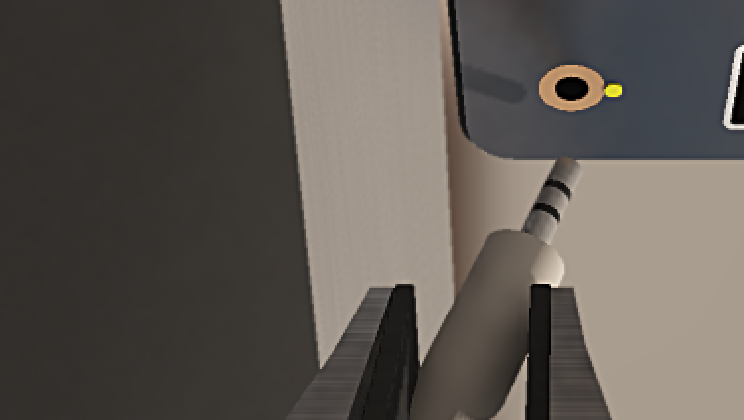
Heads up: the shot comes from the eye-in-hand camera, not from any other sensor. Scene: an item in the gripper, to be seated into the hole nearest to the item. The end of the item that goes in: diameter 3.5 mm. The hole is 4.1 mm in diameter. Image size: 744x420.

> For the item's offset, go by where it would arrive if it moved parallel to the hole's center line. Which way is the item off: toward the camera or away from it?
Away from the camera, 5 mm.
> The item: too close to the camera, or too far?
Too far
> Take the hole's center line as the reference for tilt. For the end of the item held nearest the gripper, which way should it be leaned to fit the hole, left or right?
right
